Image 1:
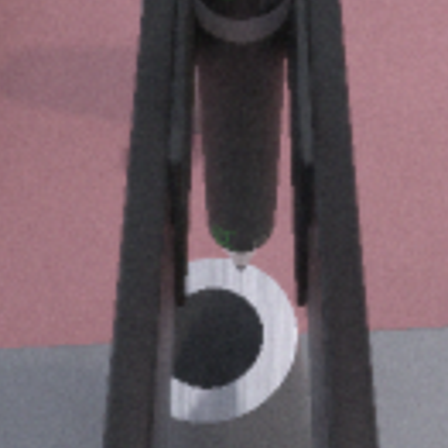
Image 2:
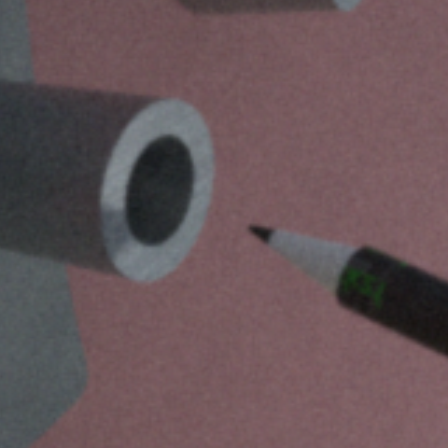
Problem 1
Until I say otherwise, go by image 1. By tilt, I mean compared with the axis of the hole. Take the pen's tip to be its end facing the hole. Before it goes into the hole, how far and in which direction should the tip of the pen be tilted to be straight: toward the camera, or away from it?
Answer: 10.5° toward the camera
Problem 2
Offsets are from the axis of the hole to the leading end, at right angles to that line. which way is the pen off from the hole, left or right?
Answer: right
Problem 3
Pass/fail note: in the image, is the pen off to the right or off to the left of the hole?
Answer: Off to the right
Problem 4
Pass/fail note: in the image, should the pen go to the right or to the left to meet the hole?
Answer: To the left
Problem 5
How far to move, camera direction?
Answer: 3.4 mm toward the camera.
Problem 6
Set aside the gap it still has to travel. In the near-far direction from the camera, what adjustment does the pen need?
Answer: Move it nearer the camera.
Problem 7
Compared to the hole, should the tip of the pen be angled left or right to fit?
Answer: Right.
